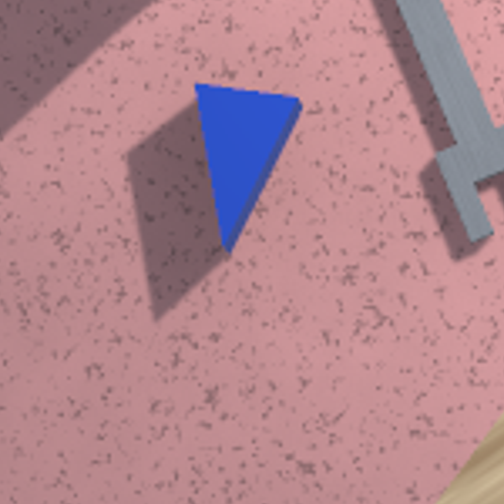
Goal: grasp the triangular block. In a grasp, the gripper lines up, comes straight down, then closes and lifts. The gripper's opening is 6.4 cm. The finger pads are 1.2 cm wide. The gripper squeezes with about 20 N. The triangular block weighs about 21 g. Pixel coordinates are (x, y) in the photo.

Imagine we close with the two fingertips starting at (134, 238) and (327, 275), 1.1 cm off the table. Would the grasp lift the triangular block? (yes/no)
yes
